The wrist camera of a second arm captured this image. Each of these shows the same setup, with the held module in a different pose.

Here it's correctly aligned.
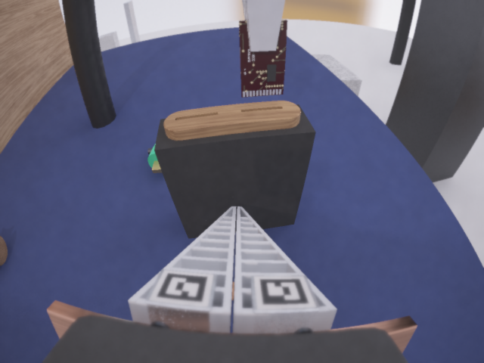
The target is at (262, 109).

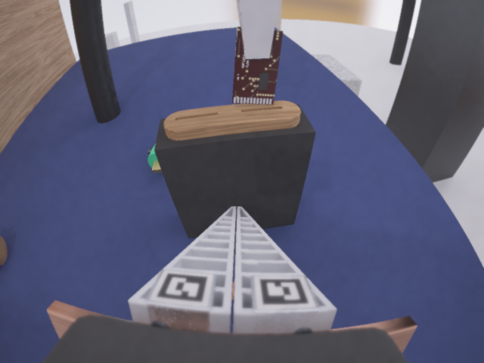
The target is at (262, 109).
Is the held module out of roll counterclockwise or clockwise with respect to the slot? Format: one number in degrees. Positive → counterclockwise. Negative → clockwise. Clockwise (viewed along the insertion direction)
-2
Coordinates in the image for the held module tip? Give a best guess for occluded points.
(252, 103)
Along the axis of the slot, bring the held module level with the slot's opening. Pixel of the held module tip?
(252, 109)
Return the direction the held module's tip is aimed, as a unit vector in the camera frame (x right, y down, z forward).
[-0.08, 0.78, 0.62]
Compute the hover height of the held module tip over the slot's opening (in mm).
4.3

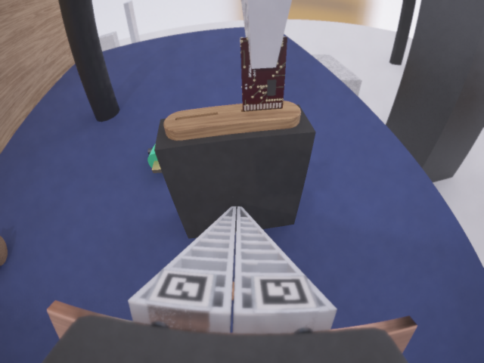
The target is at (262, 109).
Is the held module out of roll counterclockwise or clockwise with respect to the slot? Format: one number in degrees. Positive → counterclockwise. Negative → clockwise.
0
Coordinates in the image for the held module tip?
(262, 108)
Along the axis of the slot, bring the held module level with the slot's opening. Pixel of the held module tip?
(262, 108)
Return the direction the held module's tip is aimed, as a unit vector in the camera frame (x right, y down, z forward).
[0.03, 0.67, 0.74]
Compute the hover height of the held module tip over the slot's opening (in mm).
0.2

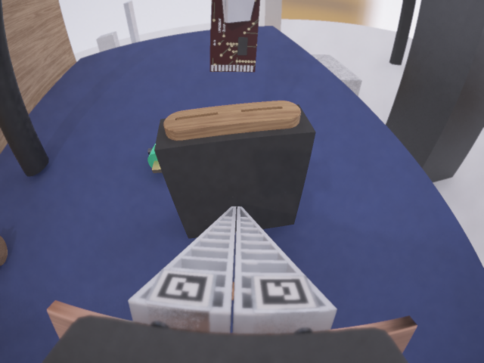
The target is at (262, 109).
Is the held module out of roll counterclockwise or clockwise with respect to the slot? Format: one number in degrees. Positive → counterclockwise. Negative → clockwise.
-1
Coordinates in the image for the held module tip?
(232, 71)
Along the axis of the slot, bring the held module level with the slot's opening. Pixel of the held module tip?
(234, 110)
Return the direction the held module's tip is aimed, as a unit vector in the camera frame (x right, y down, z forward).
[-0.05, 0.79, 0.61]
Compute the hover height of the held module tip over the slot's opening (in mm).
26.4

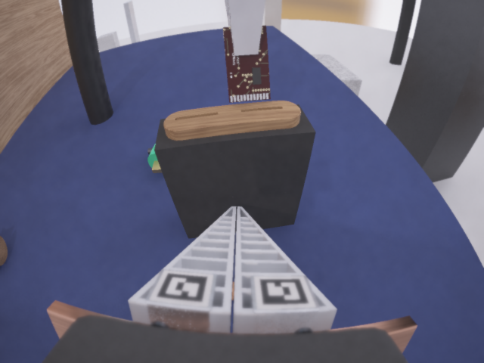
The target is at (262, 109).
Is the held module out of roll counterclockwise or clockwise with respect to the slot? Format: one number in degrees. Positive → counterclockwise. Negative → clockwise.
1
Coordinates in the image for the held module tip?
(250, 100)
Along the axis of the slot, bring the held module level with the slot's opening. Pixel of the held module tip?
(250, 108)
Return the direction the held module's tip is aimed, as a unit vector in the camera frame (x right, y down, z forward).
[0.07, 0.89, 0.45]
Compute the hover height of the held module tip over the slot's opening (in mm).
6.0

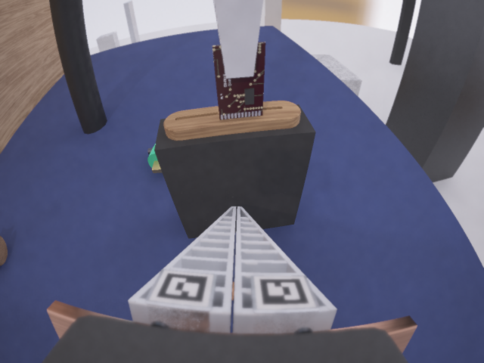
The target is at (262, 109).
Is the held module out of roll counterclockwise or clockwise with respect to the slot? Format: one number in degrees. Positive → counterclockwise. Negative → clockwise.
0
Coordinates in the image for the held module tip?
(241, 117)
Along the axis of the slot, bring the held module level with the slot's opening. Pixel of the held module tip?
(241, 118)
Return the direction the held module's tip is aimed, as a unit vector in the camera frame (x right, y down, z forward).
[0.02, 0.59, 0.81]
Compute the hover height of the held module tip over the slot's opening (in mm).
0.9
